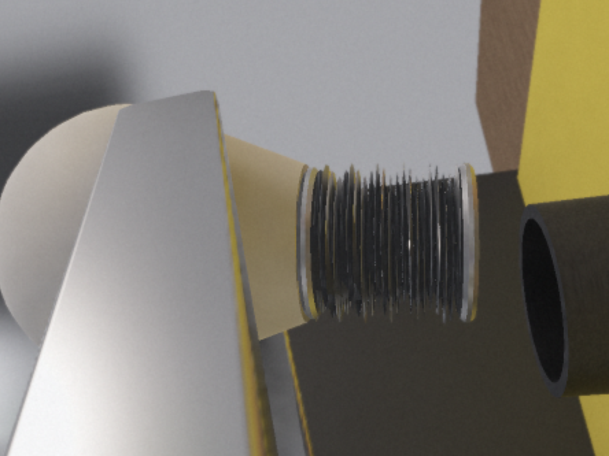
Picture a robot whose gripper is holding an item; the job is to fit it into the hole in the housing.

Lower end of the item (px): (472, 242)
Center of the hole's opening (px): (540, 299)
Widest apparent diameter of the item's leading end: 150 px
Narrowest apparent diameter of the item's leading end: 11 px
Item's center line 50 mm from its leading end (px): (169, 243)
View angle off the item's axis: 86°
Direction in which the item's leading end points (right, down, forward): [0.97, -0.01, -0.24]
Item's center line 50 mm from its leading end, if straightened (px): (166, 276)
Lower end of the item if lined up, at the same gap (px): (472, 306)
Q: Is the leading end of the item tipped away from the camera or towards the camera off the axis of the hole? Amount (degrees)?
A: Towards, 3°
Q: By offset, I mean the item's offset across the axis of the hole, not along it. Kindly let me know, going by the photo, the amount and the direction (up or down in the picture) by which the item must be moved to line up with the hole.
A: Down, 10 mm
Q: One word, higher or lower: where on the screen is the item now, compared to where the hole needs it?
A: higher
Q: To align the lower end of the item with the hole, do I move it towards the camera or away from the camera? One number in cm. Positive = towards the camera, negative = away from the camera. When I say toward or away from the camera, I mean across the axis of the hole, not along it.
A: -1.1
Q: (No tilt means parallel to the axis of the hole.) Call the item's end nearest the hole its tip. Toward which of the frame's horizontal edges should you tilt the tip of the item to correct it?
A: Toward the top edge
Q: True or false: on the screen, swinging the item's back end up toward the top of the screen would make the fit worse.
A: True
